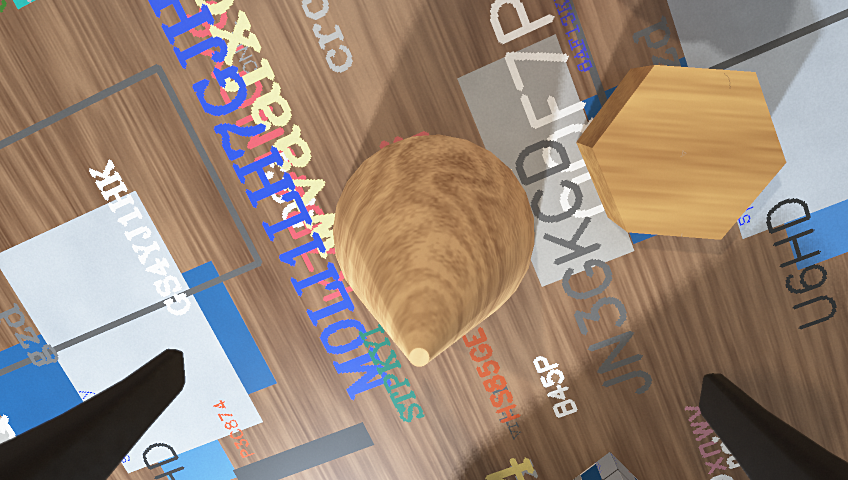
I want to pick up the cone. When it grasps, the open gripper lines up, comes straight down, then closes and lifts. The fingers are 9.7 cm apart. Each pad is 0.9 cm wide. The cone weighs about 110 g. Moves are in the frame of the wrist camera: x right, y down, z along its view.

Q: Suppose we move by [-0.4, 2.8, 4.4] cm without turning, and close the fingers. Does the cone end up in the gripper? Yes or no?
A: No
